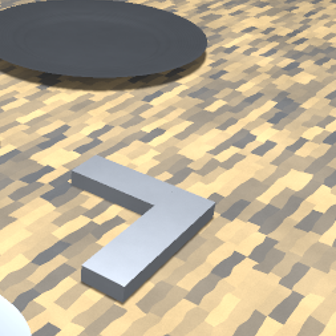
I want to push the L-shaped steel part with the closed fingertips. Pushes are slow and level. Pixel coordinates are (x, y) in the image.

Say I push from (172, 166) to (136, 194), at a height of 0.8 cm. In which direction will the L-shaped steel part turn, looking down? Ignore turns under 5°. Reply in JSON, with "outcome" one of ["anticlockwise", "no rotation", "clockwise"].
{"outcome": "anticlockwise"}
